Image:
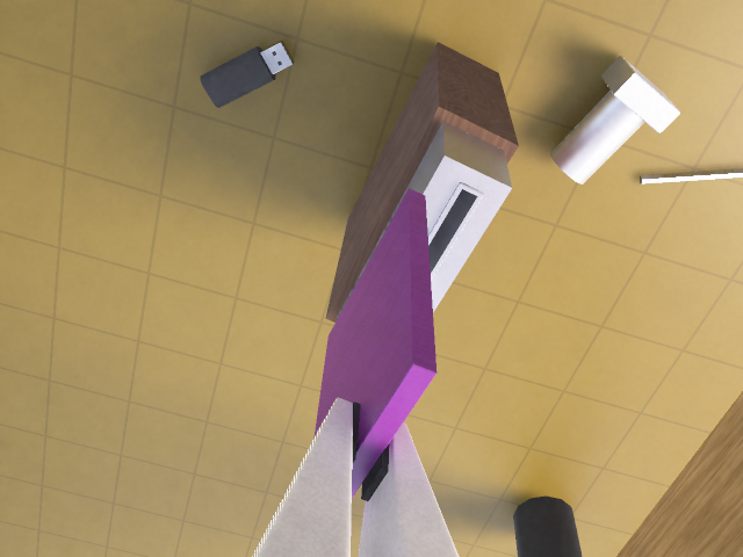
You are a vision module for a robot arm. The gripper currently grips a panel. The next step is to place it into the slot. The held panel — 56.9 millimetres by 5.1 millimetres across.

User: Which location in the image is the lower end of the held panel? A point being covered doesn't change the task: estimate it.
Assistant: [373, 269]

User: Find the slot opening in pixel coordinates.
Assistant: [430, 258]

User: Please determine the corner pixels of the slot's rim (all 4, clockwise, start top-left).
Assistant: [462, 189], [477, 196], [402, 319], [388, 313]

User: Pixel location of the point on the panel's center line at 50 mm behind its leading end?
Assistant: [367, 380]

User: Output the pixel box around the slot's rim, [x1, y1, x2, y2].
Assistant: [388, 189, 477, 319]

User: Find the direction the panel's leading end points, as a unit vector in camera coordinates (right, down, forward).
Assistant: [0.02, -0.54, 0.84]

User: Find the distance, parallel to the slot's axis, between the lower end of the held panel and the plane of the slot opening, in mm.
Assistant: 42.8 mm

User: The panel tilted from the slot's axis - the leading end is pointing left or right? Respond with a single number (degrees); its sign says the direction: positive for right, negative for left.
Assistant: -2

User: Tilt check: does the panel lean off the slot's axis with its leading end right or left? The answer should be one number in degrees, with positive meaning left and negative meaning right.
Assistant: 2

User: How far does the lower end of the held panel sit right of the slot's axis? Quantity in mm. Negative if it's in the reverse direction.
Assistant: -18.3

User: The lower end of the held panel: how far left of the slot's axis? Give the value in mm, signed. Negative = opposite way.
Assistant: 18.3

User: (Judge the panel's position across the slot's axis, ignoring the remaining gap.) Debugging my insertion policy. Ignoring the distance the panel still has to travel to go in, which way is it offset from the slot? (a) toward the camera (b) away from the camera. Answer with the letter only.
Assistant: a

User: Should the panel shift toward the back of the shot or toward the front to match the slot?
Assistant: Toward the back

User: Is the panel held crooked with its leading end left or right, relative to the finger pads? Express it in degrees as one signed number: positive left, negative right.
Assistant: 2
